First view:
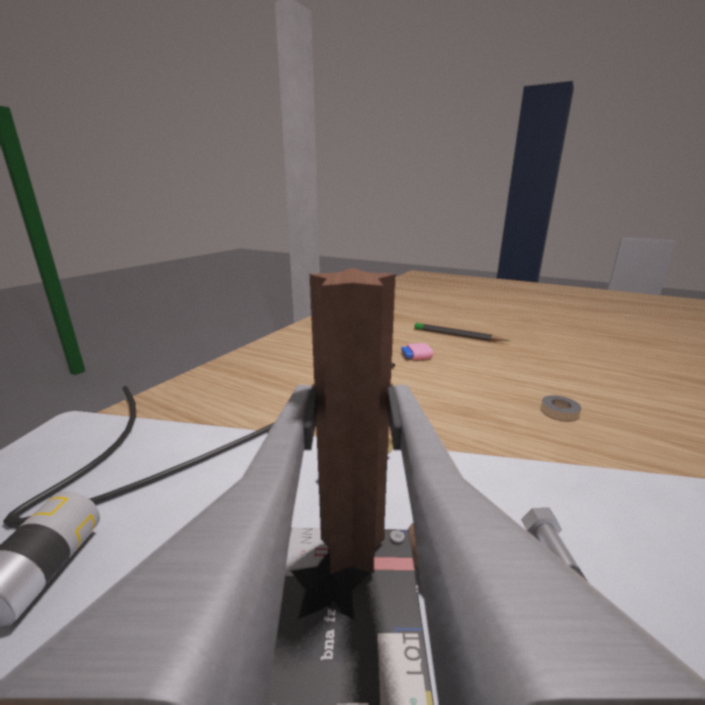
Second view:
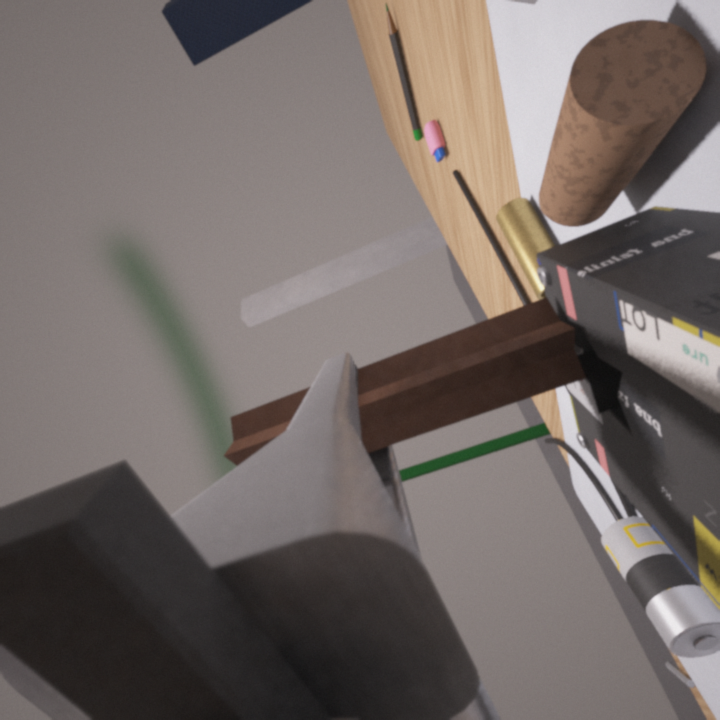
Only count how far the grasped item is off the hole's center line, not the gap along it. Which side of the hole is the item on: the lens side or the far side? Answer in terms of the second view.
the far side
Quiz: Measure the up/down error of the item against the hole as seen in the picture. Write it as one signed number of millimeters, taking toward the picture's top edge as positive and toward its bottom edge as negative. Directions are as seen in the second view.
+13.7 mm
